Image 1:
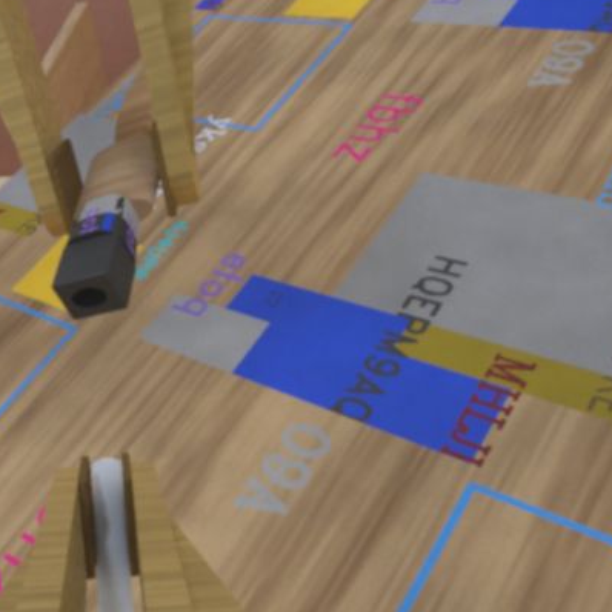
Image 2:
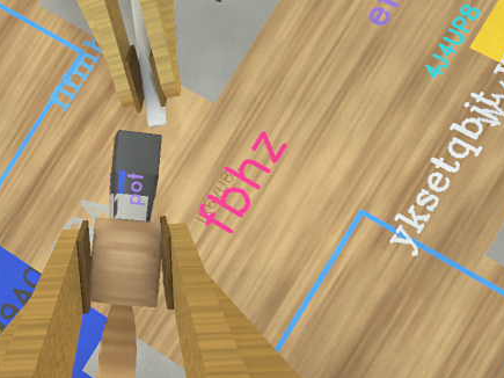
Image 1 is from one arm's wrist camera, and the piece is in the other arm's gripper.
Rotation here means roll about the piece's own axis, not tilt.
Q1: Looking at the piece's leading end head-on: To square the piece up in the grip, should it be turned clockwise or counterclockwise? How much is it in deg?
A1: Clockwise, 9°
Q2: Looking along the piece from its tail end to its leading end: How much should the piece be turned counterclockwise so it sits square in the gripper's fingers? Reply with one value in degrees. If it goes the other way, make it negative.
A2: 9
